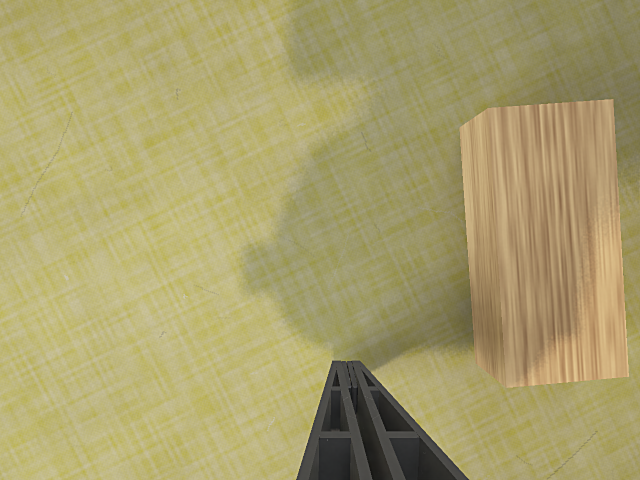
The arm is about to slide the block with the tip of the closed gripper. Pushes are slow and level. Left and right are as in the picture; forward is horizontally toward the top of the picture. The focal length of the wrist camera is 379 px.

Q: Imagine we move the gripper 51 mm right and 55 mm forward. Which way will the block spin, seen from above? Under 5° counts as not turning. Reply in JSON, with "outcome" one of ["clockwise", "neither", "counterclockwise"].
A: {"outcome": "clockwise"}

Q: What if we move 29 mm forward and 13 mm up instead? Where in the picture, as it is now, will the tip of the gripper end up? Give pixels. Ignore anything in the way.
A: (350, 293)

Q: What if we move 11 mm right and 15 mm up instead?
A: (386, 393)

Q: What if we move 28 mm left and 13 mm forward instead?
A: (261, 338)

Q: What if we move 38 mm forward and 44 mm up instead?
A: (365, 279)

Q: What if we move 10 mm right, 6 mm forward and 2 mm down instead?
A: (376, 353)
